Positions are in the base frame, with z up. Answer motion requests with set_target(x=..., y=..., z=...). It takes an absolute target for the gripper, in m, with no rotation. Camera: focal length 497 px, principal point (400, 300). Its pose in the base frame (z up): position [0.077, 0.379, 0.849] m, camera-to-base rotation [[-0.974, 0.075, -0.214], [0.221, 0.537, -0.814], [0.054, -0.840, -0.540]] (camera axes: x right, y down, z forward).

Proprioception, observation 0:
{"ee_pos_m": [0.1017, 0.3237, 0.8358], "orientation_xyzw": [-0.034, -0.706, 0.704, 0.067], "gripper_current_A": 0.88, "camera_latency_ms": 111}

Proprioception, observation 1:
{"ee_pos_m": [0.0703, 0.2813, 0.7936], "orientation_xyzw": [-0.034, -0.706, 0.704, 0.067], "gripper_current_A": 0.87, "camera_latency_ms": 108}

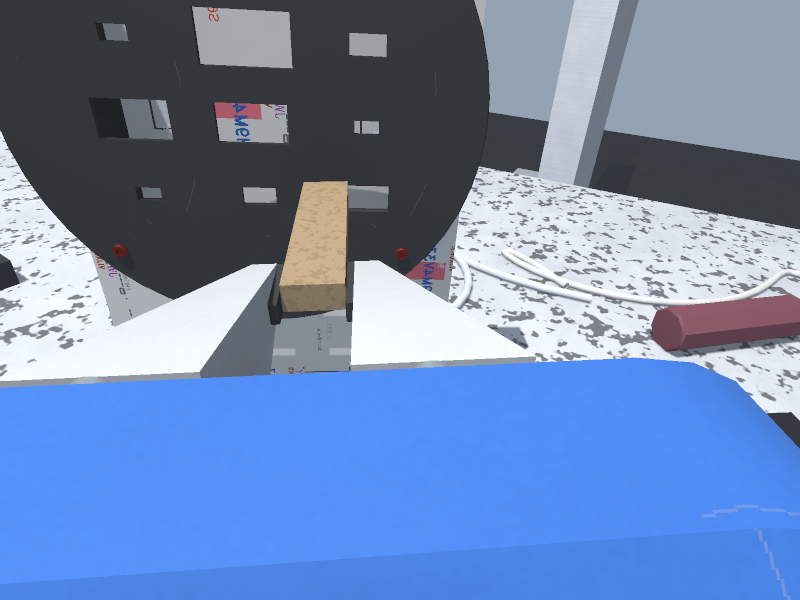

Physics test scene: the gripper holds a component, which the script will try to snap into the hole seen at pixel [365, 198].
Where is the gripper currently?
[0.0703, 0.2813, 0.7936]
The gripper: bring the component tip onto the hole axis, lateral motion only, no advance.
set_target(x=0.0584, y=0.2830, z=0.7886)
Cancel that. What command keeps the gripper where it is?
set_target(x=0.0703, y=0.2813, z=0.7936)
